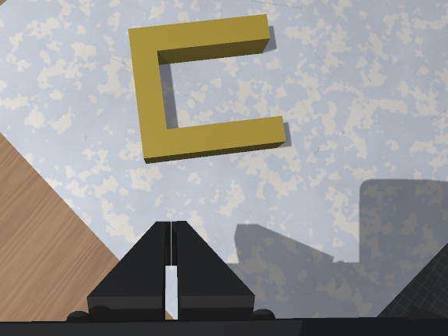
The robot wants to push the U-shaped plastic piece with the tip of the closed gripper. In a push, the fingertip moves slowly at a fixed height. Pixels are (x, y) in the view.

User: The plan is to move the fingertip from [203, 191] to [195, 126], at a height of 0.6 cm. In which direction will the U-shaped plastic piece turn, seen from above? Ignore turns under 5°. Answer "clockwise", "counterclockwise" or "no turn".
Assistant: no turn
